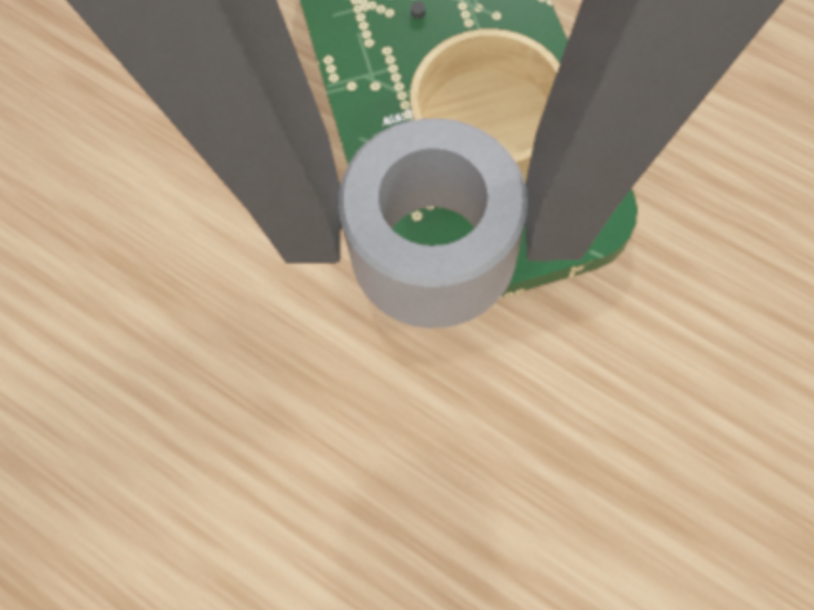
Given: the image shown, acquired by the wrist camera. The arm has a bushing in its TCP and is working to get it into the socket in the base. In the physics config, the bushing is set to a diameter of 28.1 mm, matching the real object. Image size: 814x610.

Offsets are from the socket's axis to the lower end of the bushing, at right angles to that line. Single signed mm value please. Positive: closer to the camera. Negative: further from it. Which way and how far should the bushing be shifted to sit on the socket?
-36.3
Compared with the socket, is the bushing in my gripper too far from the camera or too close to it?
It's too close to the camera.
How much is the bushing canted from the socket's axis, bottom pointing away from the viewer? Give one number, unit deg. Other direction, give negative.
-1
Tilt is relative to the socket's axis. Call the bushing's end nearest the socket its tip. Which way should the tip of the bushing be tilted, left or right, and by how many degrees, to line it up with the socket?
Right, 2 degrees
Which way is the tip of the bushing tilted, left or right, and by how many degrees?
Left, 2 degrees
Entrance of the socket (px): (490, 95)
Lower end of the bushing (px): (433, 249)
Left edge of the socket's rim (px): (417, 95)
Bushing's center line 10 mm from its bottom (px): (433, 224)
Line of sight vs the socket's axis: 33°
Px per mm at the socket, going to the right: 5.1
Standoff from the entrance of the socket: 8.7 mm
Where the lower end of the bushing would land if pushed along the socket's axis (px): (435, 268)
